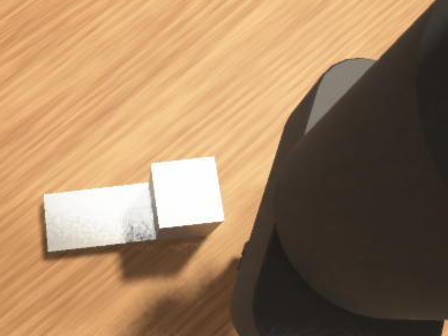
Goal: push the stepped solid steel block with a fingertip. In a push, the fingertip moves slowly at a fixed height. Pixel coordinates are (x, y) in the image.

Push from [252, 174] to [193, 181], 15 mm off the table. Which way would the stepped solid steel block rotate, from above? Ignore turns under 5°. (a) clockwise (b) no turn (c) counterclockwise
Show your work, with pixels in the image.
In the image, it goes mostly left.
The center of mass is at [158, 206].
The push's line passes above the center of mass.
Pushing left, above the center of mass, turns it counterclockwise.
Answer: c
